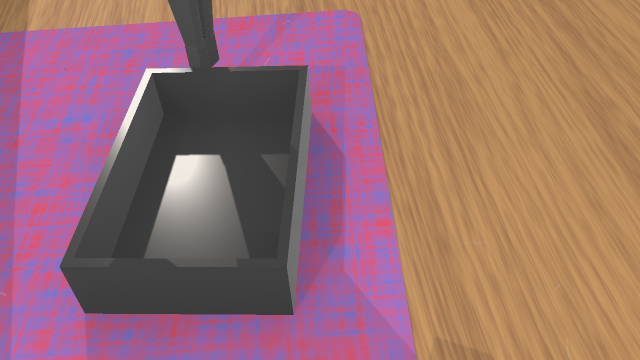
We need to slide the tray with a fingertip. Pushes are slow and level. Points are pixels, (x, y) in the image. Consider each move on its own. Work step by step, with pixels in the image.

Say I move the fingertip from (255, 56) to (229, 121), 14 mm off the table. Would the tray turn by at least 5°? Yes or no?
Center of mass: (211, 182)
Looking along the push, its line passes 1 mm right of the center of mass.
That leaves almost no lever to turn it.
Answer: No

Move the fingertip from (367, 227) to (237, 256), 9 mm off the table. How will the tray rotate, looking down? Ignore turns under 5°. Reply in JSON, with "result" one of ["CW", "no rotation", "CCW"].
Center of mass: (211, 182)
Looking along the push, its line passes 46 mm left of the center of mass.
Pushing on the left turns it clockwise.
Answer: {"result": "CW"}

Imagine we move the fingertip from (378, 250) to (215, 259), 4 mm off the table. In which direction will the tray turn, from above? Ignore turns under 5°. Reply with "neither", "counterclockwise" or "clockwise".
Center of mass: (211, 182)
Looking along the push, its line passes 41 mm left of the center of mass.
Pushing on the left turns it clockwise.
Answer: clockwise

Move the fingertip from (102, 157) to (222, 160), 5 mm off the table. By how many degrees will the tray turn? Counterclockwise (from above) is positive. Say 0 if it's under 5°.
Center of mass: (211, 182)
Looking along the push, its line passes 20 mm left of the center of mass.
Pushing on the left turns it clockwise.
Answer: -26

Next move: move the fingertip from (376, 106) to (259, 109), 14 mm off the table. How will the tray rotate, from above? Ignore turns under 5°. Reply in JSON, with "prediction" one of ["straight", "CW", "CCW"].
Center of mass: (211, 182)
Looking along the push, its line passes 48 mm right of the center of mass.
Pushing on the right turns it counterclockwise.
Answer: {"prediction": "CCW"}

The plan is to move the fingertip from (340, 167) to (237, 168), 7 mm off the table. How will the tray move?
Center of mass: (211, 182)
Looking along the push, its line passes 12 mm right of the center of mass.
Pushing on the right turns it counterclockwise.
Answer: It slides, and turns counterclockwise by about 5° (seen from above).

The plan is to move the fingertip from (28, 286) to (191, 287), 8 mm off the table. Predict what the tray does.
Center of mass: (211, 182)
Looking along the push, its line passes 57 mm right of the center of mass.
Pushing on the right turns it counterclockwise.
Answer: It slides, and turns counterclockwise by about 25° (seen from above).

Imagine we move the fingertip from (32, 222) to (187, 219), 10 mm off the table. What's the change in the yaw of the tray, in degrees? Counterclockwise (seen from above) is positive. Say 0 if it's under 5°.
Center of mass: (211, 182)
Looking along the push, its line passes 23 mm right of the center of mass.
Pushing on the right turns it counterclockwise.
Answer: 18
